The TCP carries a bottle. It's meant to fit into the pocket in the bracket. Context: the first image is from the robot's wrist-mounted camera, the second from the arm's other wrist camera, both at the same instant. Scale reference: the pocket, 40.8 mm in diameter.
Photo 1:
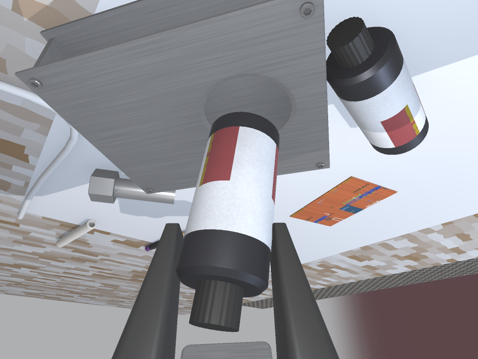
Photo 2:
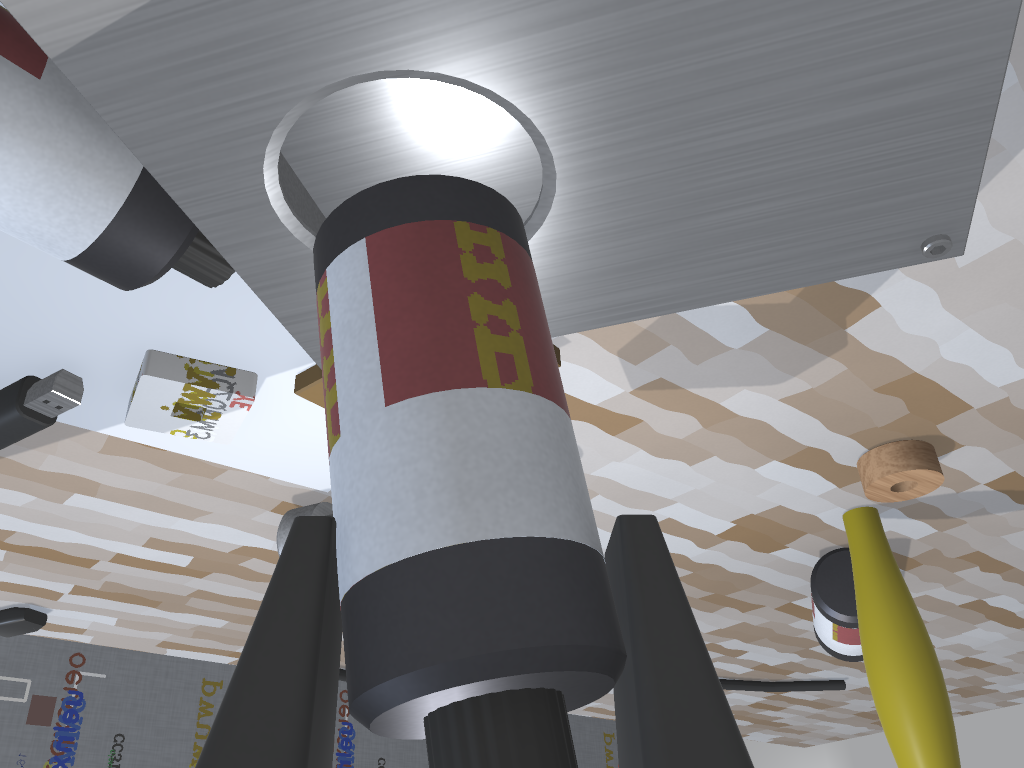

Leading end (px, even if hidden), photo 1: (245, 134)
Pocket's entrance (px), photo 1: (247, 113)
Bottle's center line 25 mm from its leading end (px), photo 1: (237, 180)
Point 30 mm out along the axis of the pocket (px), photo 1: (248, 166)
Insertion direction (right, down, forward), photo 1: [0.01, -0.85, 0.53]
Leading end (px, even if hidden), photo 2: (419, 241)
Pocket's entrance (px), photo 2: (412, 189)
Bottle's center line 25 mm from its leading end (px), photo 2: (442, 384)
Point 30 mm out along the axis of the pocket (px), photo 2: (409, 349)
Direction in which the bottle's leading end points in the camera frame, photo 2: [-0.17, -0.84, 0.51]
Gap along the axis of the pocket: 12 mm
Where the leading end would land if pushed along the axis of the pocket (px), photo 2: (420, 183)
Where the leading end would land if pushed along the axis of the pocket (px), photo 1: (245, 115)
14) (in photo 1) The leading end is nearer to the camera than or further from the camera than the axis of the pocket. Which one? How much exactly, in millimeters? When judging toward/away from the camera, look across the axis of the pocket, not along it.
1 mm further
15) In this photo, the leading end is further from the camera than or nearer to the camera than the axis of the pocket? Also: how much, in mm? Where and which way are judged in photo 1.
1 mm further
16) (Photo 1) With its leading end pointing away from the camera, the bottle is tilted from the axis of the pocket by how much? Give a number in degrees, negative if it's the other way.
1
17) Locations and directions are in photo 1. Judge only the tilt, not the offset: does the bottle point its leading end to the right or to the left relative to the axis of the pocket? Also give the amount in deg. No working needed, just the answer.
7 degrees right
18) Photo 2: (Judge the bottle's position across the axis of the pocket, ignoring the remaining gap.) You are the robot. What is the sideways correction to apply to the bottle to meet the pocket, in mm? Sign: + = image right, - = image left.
-1 mm
